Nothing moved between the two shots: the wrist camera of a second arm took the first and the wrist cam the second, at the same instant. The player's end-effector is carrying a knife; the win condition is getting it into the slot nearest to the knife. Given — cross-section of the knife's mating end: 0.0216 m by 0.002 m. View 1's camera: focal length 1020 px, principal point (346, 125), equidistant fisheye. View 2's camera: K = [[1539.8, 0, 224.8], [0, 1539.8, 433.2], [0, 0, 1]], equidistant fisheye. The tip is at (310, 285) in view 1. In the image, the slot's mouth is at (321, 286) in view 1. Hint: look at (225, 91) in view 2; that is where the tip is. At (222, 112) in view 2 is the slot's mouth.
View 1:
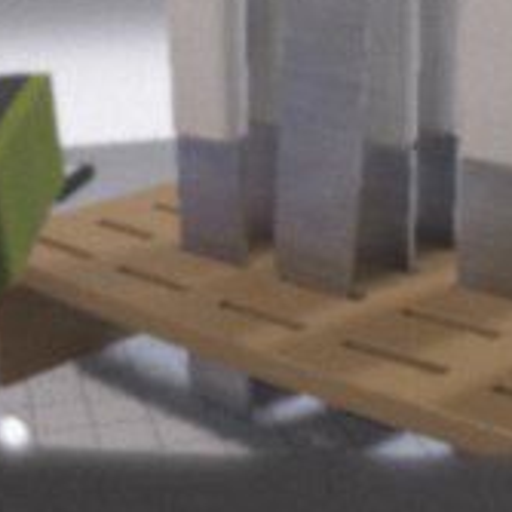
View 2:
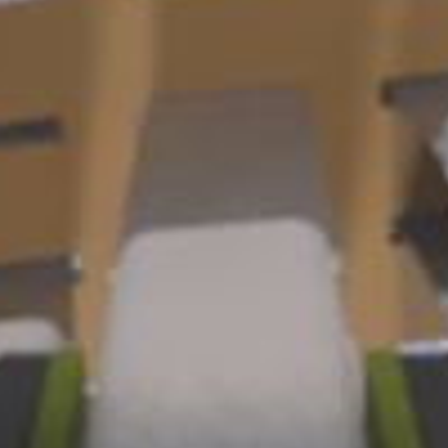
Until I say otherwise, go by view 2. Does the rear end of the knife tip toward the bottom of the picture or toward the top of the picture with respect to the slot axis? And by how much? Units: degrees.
0°
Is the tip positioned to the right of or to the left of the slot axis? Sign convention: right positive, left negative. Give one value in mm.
0.3
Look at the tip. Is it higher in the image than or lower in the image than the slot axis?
higher
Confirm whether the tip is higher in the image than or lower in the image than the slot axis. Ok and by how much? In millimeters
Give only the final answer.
3.2 mm higher
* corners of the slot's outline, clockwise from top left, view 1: (276, 277), (288, 273), (368, 295), (357, 301)
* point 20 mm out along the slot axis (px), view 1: (320, 203)
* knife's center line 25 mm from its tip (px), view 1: (317, 181)
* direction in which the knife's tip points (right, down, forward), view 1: [-0.07, 0.96, 0.26]
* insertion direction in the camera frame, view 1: [0.00, 0.98, 0.21]
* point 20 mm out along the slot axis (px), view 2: (235, 148)
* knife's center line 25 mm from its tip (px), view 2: (225, 137)
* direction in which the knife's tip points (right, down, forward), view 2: [0.00, -0.44, 0.90]
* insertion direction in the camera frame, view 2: [-0.09, -0.43, 0.90]
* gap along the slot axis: 1.1 mm
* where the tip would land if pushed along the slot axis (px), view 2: (224, 90)
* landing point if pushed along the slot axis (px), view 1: (310, 290)
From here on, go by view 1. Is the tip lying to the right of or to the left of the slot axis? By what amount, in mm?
2.5 mm left
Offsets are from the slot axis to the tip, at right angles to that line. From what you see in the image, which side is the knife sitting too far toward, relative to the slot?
The left
